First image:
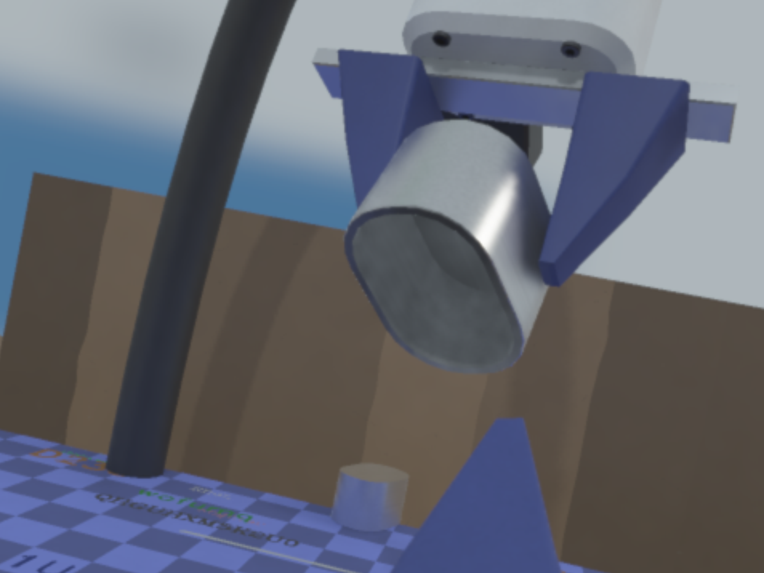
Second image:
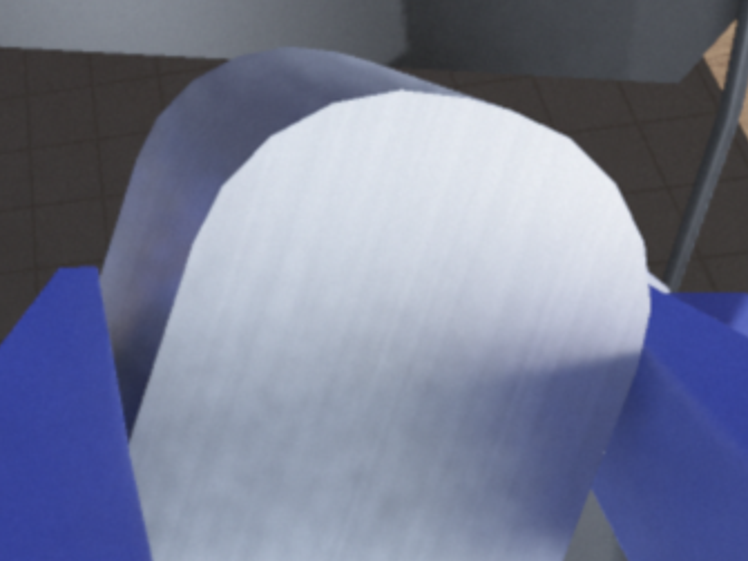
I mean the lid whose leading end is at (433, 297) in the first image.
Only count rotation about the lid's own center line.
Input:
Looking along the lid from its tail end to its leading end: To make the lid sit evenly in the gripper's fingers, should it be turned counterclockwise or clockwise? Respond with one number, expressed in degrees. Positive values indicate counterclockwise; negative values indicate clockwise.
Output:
+17
